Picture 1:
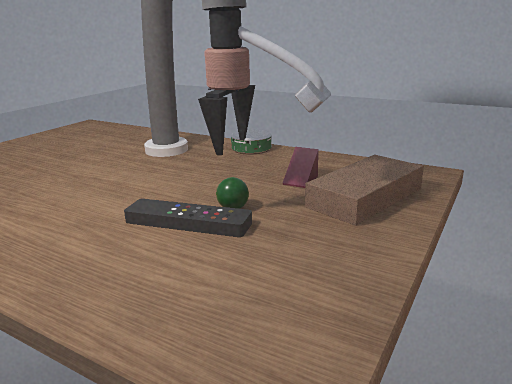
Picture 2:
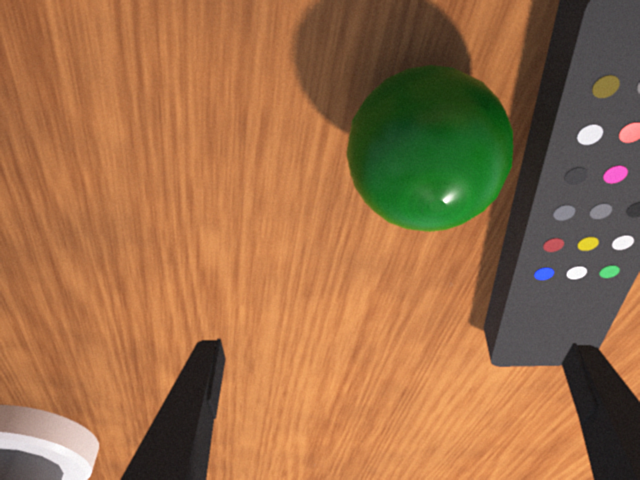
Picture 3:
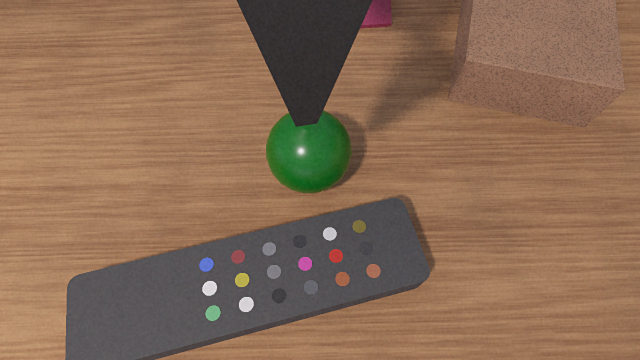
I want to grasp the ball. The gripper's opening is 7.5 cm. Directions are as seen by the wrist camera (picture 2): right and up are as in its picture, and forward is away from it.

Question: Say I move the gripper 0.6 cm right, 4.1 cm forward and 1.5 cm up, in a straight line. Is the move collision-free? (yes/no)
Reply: yes

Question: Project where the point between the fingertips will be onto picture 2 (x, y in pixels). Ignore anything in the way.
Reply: (396, 272)

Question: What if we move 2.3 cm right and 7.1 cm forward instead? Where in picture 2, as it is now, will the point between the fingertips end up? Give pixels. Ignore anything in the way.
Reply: (433, 309)

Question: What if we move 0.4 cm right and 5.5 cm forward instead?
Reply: (384, 316)

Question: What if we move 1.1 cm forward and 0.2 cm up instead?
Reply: (387, 331)
